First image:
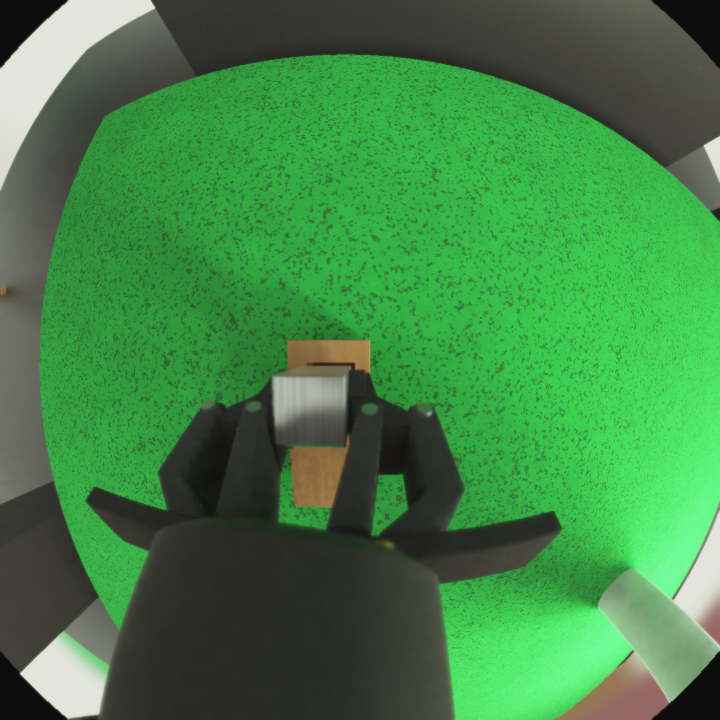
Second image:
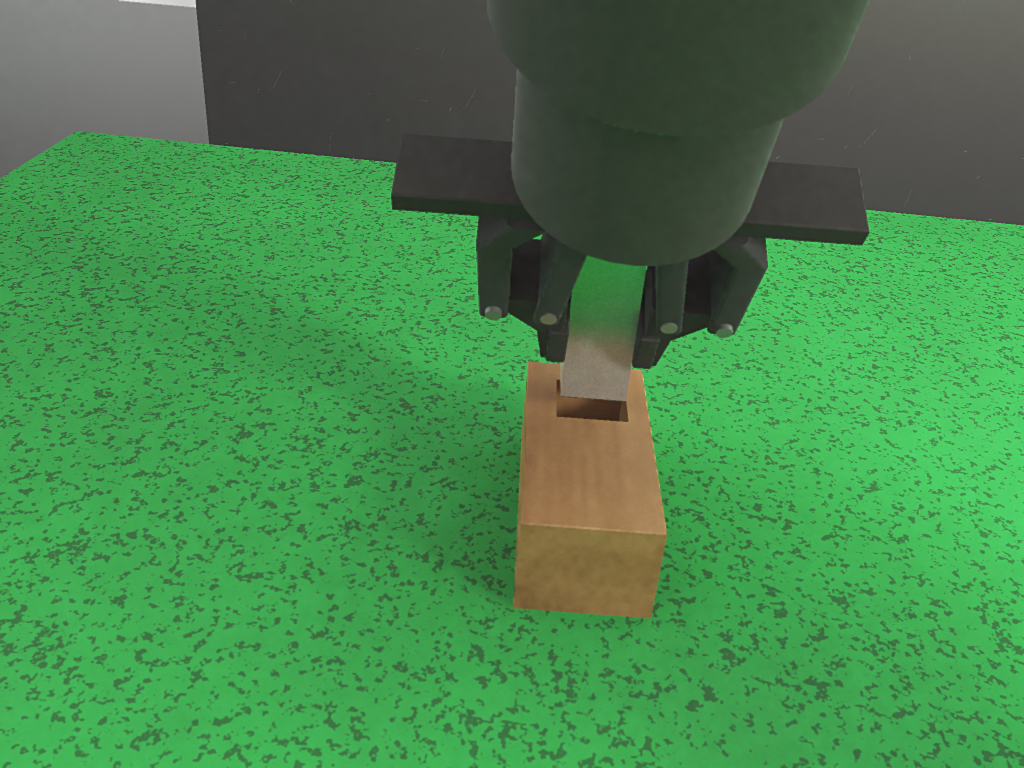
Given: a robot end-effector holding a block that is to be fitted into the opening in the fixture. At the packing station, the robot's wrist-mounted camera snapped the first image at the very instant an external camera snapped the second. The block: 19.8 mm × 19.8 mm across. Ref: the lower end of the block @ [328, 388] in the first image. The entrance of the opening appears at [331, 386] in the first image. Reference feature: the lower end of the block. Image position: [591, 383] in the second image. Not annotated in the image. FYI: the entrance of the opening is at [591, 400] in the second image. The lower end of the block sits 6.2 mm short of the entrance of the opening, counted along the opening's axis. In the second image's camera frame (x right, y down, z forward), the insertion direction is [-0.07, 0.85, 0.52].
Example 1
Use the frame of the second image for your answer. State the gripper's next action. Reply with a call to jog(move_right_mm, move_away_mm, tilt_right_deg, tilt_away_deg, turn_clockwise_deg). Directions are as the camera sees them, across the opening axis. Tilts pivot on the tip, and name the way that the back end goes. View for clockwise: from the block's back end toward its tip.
jog(0.5, 0.1, 0, 0, 0)
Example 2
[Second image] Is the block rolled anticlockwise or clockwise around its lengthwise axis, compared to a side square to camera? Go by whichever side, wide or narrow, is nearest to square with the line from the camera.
anticlockwise
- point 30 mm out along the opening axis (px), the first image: [322, 397]
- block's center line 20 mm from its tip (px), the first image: [322, 395]
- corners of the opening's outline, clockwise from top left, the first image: [306, 362], [355, 362], [355, 410], [307, 410]
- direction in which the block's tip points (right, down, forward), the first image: [0.00, -0.03, 1.00]
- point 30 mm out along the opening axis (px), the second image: [602, 314]
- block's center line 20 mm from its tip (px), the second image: [599, 326]
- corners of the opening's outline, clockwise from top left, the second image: [556, 379], [624, 384], [628, 422], [556, 416]
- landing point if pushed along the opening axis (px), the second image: [589, 400]
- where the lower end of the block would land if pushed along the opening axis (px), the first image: [329, 386]
